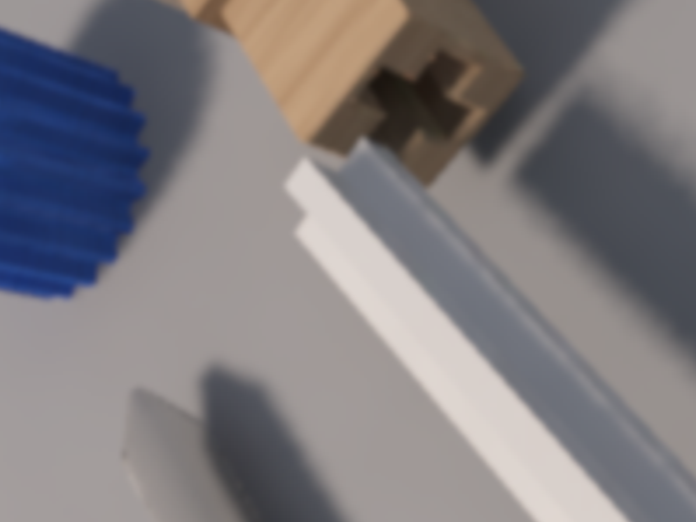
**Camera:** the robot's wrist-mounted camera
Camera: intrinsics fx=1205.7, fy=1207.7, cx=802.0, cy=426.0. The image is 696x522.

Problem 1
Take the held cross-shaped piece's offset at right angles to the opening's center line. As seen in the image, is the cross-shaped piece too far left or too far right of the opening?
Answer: Too far left
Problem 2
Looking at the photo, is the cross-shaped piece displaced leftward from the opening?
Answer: Yes
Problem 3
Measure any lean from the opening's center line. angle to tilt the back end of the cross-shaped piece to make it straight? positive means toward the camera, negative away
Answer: -4.5°
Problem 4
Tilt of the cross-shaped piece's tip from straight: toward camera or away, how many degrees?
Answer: Away, 4.5°
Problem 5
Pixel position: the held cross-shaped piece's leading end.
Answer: (341,191)
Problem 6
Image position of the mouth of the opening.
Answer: (419,109)
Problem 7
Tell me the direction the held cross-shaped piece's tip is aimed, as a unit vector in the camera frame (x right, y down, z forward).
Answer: [-0.65, -0.64, 0.41]
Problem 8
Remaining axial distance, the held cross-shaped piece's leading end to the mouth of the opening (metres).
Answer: 0.0026 m
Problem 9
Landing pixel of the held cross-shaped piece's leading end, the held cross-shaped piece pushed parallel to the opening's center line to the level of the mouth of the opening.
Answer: (331,174)
